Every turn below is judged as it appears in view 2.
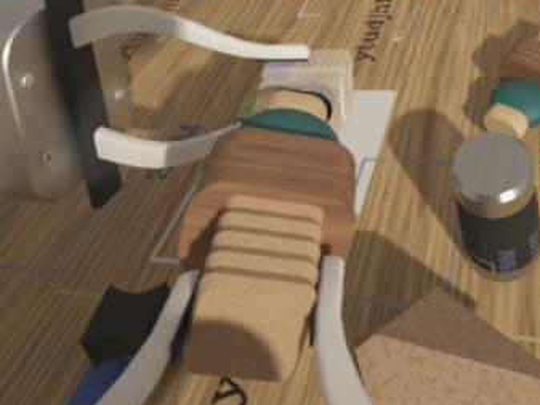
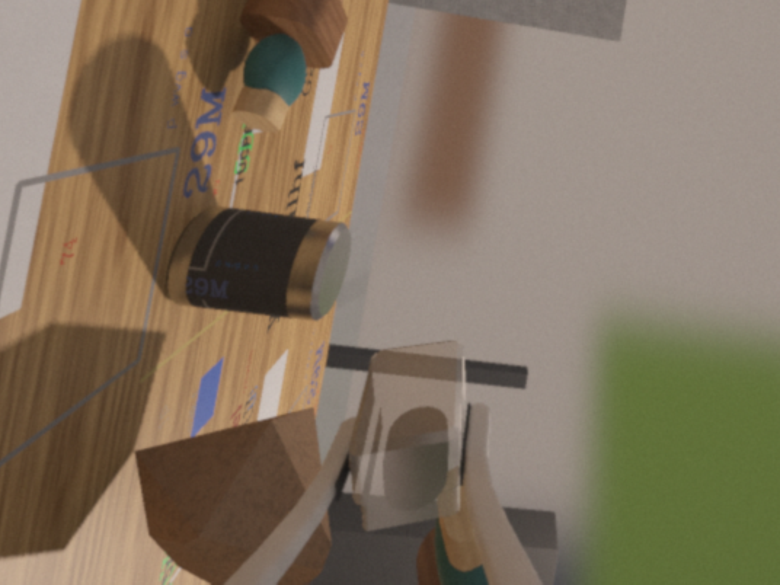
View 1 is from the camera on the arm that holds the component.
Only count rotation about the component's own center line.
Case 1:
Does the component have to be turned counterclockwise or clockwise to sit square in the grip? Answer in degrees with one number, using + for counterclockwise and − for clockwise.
-16

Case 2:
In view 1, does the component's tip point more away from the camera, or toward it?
Away

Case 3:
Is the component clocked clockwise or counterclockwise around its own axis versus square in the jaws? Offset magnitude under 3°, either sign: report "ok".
Counterclockwise

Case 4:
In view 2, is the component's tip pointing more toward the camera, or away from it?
Toward
